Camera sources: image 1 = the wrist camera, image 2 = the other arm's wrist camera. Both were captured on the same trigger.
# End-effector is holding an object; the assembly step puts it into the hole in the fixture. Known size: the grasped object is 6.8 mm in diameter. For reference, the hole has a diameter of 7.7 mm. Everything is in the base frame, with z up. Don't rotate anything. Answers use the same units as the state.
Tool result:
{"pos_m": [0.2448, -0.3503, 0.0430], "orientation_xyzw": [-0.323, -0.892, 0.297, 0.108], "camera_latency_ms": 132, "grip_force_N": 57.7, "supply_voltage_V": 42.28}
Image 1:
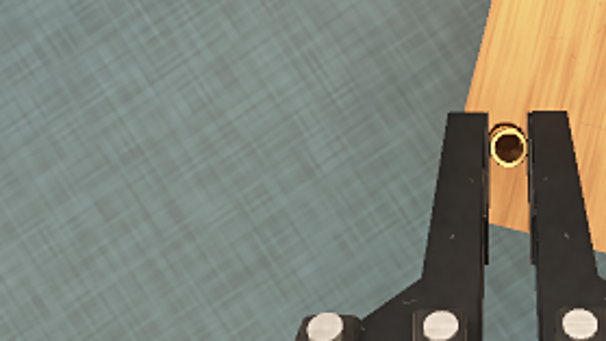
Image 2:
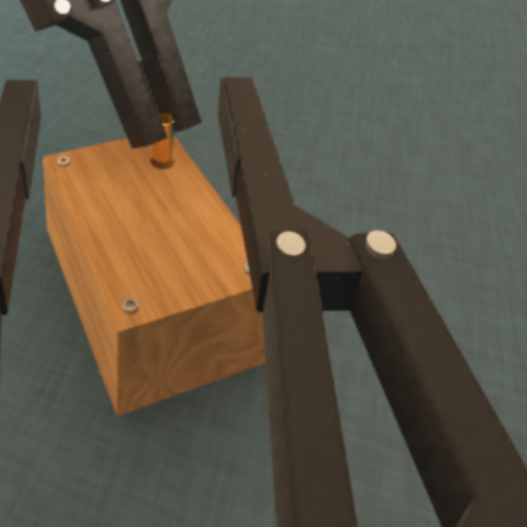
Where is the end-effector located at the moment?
[0.2448, -0.3503, 0.0430]
